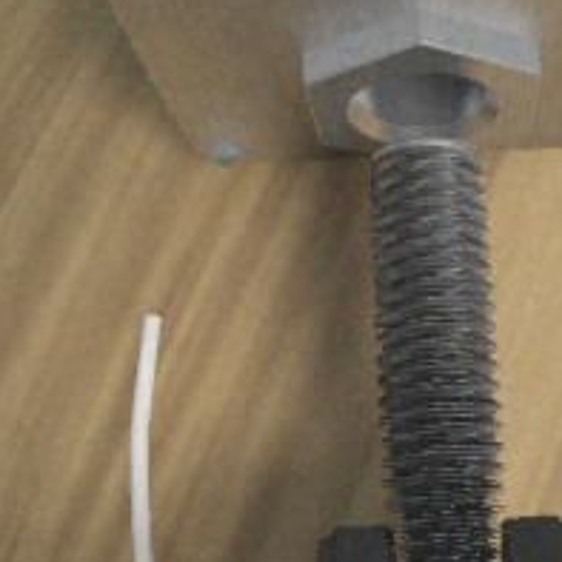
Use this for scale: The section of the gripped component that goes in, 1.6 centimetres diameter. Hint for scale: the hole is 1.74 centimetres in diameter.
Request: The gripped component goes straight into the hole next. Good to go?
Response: Yes. It's lined up and straight, so push it straight in.
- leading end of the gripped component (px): (426, 160)
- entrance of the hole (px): (423, 111)
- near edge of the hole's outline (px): (422, 80)
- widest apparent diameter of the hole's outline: 124 px
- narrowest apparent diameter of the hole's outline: 58 px
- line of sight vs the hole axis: 62°
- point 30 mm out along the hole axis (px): (434, 321)
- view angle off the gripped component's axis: 65°
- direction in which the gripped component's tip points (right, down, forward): [-0.07, -0.94, 0.34]
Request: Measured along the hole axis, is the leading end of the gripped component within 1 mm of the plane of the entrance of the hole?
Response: no
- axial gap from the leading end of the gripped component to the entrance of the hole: 8 mm
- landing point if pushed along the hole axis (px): (423, 111)
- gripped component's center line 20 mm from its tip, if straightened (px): (433, 303)
